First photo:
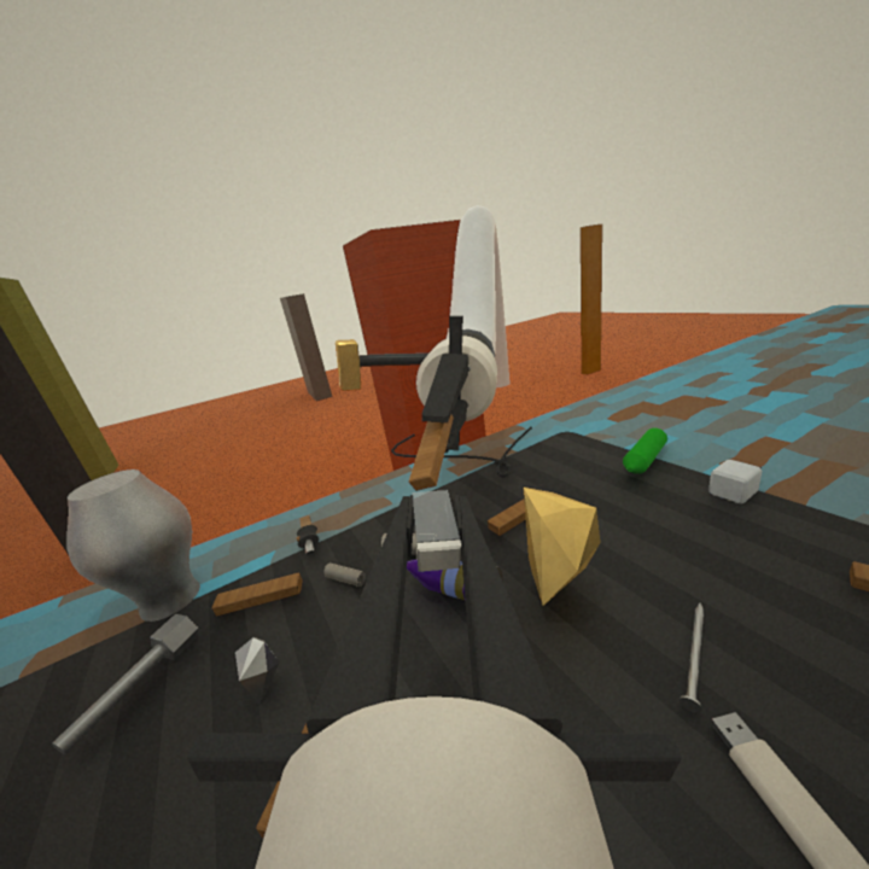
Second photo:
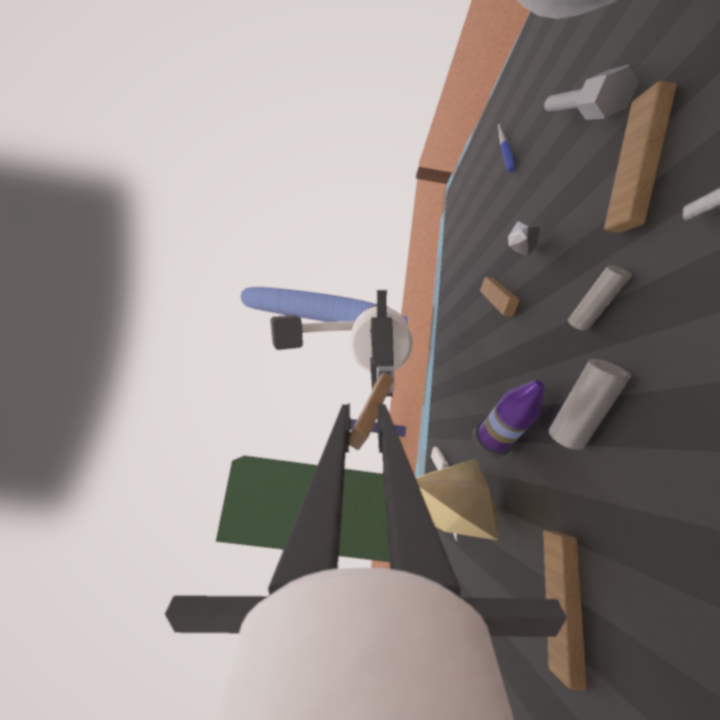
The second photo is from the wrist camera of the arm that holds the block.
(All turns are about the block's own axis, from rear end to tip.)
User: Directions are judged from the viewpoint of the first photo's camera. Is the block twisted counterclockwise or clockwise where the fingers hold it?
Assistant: Counterclockwise
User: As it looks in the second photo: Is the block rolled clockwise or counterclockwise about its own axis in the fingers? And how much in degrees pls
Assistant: Clockwise, 27°
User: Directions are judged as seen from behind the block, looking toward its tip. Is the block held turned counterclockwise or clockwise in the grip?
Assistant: Clockwise
